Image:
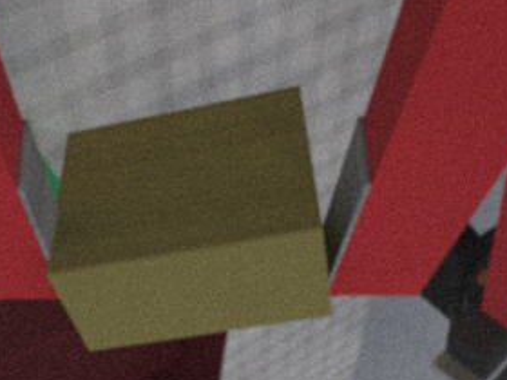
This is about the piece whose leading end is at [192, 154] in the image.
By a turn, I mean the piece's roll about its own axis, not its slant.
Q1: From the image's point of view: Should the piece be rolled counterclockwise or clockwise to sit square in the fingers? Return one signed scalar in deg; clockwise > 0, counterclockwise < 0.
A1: 12
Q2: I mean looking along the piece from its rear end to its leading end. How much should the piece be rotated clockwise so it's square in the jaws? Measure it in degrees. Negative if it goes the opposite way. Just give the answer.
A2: 12
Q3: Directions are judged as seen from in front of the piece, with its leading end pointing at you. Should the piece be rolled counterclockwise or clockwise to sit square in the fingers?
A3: counterclockwise
